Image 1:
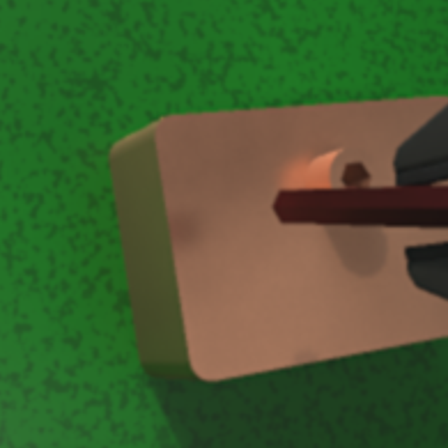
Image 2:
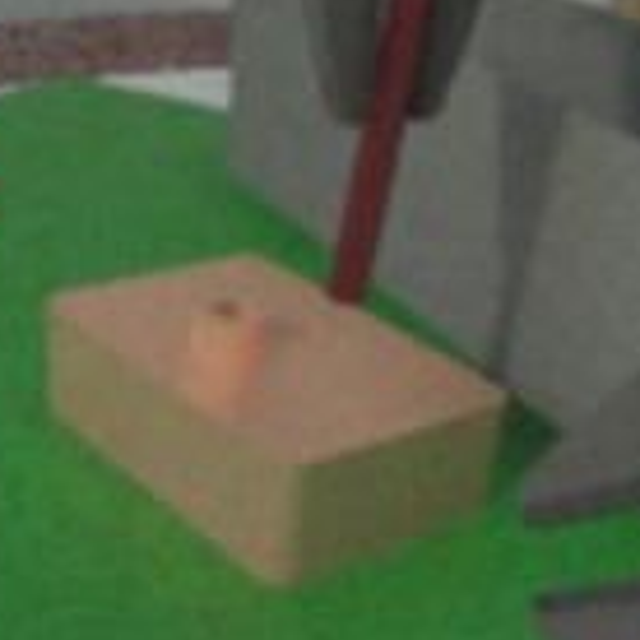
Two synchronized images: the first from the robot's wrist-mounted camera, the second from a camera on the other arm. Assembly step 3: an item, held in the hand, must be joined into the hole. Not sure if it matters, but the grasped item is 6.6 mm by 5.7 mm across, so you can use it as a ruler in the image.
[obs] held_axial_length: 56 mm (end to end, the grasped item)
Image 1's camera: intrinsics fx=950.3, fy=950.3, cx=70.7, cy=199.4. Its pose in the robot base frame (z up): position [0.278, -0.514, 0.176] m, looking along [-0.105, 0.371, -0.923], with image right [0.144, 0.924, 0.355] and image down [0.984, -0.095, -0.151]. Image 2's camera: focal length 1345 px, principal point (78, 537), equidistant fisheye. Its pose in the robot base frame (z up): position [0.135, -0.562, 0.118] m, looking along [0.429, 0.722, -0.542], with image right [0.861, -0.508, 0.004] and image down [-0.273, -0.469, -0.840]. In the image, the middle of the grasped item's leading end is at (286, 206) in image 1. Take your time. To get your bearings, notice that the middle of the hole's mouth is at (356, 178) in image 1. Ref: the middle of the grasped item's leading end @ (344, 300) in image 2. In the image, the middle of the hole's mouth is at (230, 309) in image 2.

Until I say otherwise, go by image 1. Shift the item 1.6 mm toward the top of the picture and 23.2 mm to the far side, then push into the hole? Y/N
No. Swing the item's rear end 8.0° toward the top of the picture and 2.6° to the far side, pivoting on its tip. Twist it 2.8° counterclockwise, as seen from its rear end. Then make that move, and guide it straight in.
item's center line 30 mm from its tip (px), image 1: (405, 206)
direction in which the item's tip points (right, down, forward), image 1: [-0.35, 0.00, 0.94]
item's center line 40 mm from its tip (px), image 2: (400, 49)
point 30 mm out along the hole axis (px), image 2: (240, 137)
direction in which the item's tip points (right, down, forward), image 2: [-0.14, 0.86, 0.49]
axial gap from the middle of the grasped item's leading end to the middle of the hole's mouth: 9.3 mm
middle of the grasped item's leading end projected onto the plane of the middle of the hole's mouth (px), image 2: (338, 354)
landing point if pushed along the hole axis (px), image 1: (257, 213)
